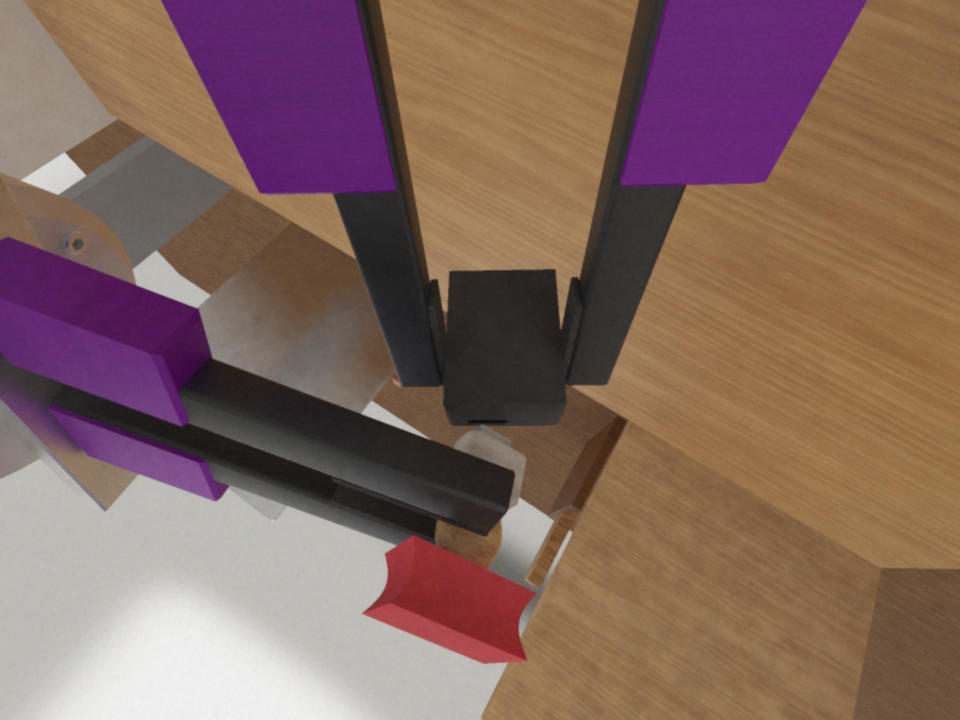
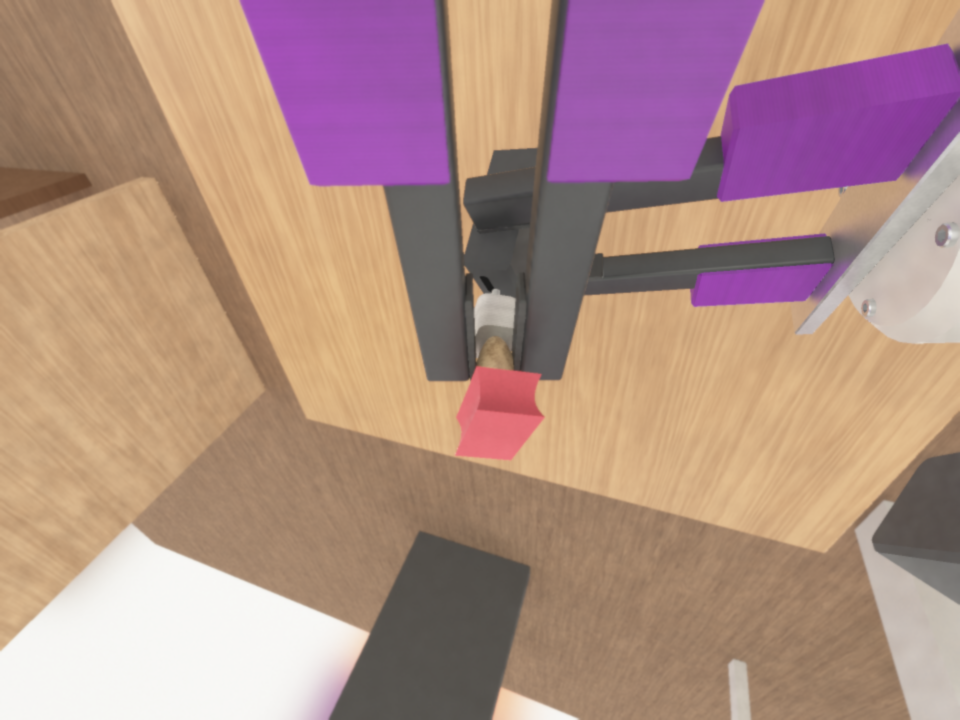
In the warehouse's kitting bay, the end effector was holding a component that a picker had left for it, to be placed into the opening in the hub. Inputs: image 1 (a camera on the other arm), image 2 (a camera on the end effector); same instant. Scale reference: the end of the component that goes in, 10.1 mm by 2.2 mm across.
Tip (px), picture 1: (494, 434)
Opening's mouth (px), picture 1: (487, 421)
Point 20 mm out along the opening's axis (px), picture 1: (487, 500)
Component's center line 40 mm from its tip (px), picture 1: (451, 600)
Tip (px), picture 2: (492, 299)
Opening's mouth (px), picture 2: (488, 284)
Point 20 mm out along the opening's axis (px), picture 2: (472, 344)
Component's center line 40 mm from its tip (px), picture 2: (495, 415)
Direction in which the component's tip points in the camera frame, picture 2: [0.00, -0.83, 0.56]
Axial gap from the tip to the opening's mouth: 3.9 mm
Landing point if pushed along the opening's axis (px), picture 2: (495, 288)
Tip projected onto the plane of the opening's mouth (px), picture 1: (494, 419)

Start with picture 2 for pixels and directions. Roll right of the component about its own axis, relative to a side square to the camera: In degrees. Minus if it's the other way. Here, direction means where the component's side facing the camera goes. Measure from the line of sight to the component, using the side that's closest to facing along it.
15

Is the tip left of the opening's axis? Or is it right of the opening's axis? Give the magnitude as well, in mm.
Right, 2.6 mm

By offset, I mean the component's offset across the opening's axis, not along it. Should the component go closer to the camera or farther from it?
Closer

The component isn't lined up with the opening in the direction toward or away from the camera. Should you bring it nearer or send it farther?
Nearer

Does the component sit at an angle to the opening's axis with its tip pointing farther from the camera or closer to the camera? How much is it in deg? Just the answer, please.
Farther, 20°

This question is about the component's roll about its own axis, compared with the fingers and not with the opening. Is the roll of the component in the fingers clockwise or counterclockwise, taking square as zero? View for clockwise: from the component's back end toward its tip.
Clockwise

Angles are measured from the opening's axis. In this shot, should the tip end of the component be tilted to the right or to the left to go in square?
It should be tilted to the right.

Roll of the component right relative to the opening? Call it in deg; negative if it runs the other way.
30

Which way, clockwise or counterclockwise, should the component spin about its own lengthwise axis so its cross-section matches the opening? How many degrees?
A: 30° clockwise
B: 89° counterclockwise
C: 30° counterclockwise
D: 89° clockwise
C
